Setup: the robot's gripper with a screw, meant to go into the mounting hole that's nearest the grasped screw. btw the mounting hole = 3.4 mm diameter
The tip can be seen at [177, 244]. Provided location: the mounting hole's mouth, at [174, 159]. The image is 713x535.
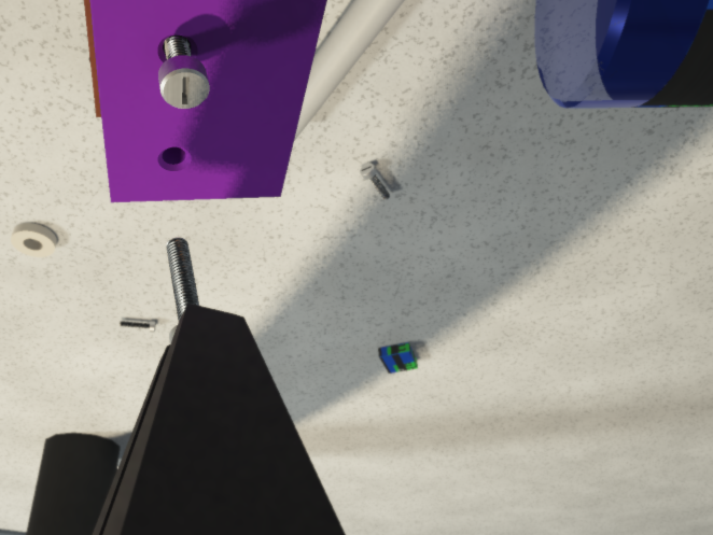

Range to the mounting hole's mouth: 9.9 cm
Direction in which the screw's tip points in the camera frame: [-0.24, -0.83, 0.51]
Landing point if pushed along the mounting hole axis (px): [163, 158]
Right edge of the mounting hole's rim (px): [186, 157]
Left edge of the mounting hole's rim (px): [162, 160]

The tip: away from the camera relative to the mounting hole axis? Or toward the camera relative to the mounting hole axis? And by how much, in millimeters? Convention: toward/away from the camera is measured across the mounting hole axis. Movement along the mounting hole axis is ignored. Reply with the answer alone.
0 mm
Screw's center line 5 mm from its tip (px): [182, 273]
